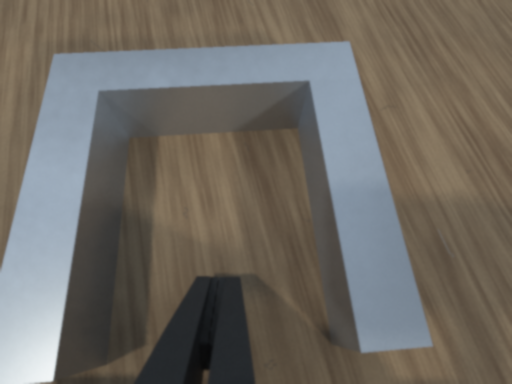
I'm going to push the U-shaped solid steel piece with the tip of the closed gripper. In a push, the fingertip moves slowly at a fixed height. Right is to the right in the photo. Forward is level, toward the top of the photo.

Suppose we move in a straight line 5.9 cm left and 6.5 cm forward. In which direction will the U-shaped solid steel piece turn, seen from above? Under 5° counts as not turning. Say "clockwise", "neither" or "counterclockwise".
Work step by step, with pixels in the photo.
The push goes from (219, 288) to (79, 118).
In the photo, it goes mostly up.
The center of mass is at (211, 162). Projected to the push's height, it's at (214, 173).
The push's line passes left of the center of mass.
Pushing up, left of the center of mass, turns it clockwise.
Answer: clockwise

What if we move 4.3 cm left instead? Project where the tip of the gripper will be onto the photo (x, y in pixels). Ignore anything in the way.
(83, 288)

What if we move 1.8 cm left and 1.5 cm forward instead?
(167, 242)

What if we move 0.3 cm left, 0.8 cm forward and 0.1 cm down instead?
(210, 261)
